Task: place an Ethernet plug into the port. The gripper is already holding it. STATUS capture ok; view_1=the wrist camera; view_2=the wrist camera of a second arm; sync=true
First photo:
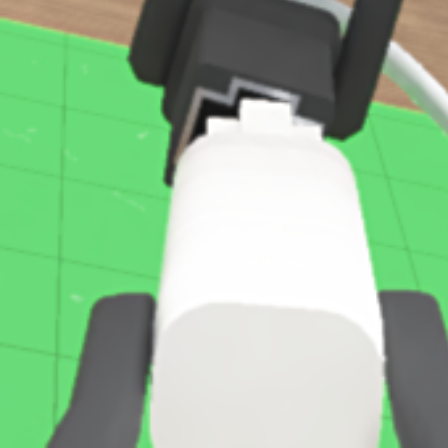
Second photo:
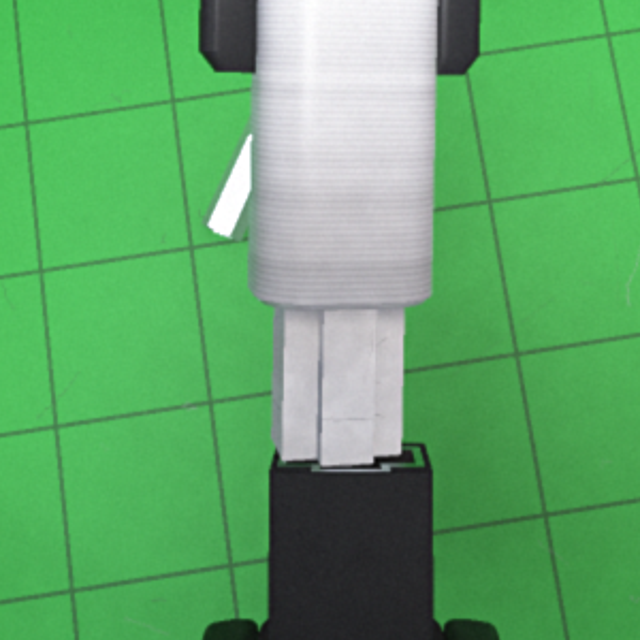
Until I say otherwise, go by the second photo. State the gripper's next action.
Swing the Ethernet plug's rear end 6 degrees away from the camera, pivoting on its tip. Roll it 12 degrees clockwise, as seen from its rear end. Move the Ethernet plug 1.5 mm right. Then slide it straight in.
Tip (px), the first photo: (261, 153)
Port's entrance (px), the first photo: (248, 144)
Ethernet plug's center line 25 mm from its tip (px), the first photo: (263, 248)
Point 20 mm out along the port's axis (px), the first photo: (245, 240)
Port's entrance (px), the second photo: (350, 456)
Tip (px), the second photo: (335, 448)
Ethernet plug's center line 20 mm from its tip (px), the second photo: (339, 244)
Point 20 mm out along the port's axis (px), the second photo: (350, 249)
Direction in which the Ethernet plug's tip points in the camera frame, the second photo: [-0.02, 1.00, 0.01]
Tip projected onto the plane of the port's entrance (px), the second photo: (335, 456)
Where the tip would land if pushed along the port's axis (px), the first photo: (261, 149)
